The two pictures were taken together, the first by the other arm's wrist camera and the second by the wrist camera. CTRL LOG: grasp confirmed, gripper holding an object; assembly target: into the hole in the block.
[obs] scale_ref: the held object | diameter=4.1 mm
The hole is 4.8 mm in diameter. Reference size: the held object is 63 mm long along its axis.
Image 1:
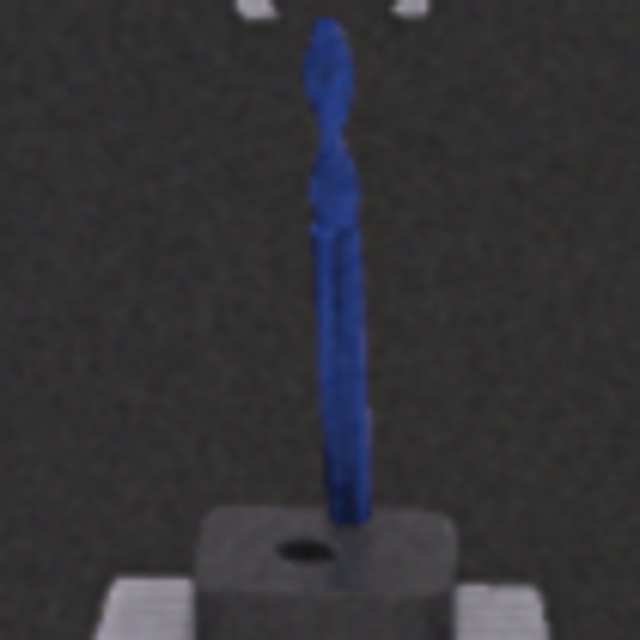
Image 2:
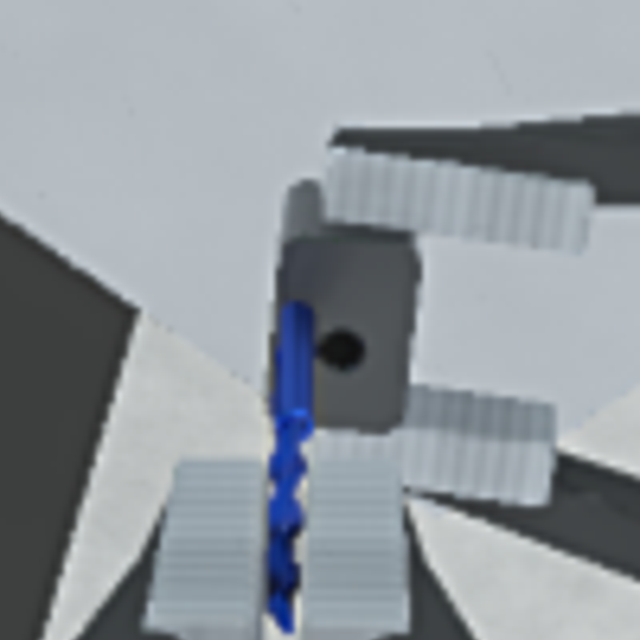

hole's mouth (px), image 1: (307, 548)
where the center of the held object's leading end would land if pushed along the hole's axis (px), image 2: (297, 316)
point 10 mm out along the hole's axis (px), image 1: (307, 446)
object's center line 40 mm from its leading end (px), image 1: (328, 90)
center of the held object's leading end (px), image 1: (348, 519)
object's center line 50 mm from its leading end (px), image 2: (286, 538)
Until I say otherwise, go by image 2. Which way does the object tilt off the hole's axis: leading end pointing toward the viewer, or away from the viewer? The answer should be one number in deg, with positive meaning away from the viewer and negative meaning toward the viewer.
-3
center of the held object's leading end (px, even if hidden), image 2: (297, 317)
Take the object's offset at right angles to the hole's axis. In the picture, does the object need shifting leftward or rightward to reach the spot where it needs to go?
It needs shifting rightward.
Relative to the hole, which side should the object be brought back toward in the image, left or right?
Right
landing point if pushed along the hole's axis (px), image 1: (348, 521)
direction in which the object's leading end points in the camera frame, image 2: [0.04, -0.51, 0.86]
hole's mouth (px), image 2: (342, 351)
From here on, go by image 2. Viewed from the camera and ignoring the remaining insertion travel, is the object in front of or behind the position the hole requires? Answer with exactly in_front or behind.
in_front
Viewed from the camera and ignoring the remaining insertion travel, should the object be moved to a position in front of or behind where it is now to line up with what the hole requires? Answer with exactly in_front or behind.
behind
